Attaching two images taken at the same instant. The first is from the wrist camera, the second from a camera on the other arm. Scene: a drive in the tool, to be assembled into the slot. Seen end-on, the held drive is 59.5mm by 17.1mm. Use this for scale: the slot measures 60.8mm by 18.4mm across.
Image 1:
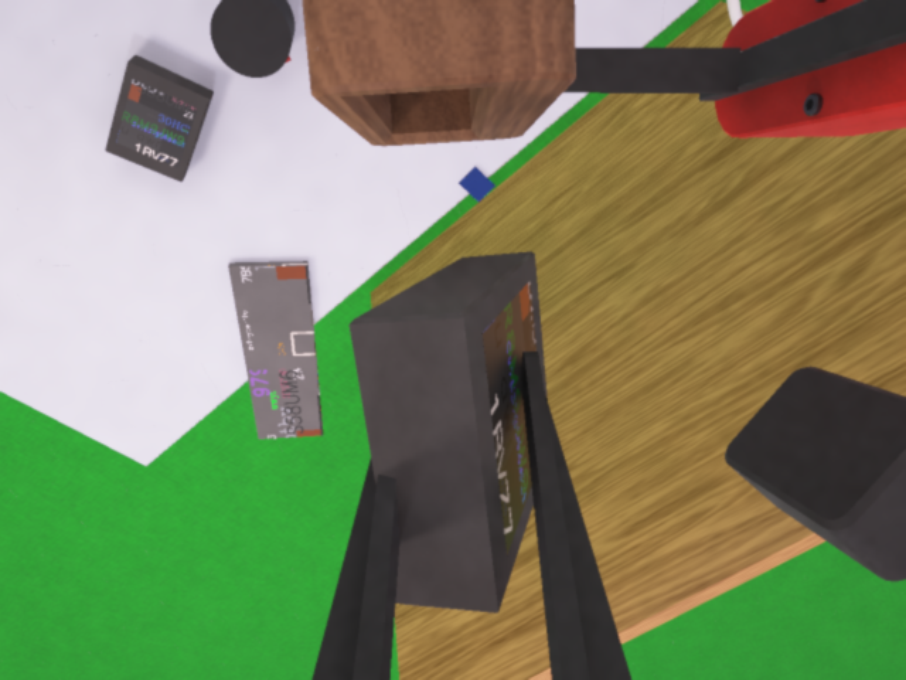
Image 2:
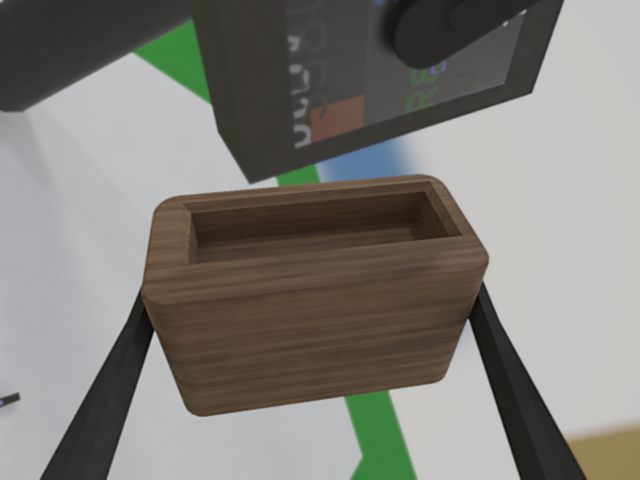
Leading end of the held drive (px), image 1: (461, 278)
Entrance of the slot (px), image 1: (427, 122)
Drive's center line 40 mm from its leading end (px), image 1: (484, 478)
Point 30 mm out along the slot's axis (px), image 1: (436, 281)
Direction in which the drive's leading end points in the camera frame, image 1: [-0.12, -0.96, -0.26]
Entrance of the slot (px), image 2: (317, 218)
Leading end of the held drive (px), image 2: (379, 115)
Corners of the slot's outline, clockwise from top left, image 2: (189, 207), (425, 185), (451, 231), (186, 259)
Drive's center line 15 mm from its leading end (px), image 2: (386, 36)
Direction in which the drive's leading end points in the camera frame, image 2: [0.03, 0.67, 0.74]
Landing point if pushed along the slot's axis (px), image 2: (366, 227)
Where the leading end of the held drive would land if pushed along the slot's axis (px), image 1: (452, 112)
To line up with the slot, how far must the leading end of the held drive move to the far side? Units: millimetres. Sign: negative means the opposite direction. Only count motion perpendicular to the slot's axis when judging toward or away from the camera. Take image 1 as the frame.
+11
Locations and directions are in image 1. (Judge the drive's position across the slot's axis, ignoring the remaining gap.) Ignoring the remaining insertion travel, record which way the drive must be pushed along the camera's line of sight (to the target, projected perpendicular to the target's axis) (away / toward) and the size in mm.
Away, 11 mm
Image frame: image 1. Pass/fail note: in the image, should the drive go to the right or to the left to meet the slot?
To the left
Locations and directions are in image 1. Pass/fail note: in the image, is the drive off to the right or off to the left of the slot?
Off to the right
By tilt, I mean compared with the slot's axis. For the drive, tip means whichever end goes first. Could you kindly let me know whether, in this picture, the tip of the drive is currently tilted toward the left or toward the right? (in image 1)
The tip is tilted toward the left.
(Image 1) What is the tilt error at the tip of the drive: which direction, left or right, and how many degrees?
Left, 3.8°
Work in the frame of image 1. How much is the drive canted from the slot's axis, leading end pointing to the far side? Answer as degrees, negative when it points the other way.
-2.8
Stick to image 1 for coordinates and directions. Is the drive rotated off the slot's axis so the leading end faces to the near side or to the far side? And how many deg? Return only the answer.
Near side, 2.8°
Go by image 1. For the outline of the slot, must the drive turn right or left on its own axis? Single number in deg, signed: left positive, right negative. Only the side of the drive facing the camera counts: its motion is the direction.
-16.6
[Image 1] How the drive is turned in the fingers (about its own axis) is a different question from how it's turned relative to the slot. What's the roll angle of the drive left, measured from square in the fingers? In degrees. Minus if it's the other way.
+15.5
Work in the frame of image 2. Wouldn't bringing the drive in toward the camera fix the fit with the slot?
No
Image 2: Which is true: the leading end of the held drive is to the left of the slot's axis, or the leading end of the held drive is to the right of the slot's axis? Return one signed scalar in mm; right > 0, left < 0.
+12
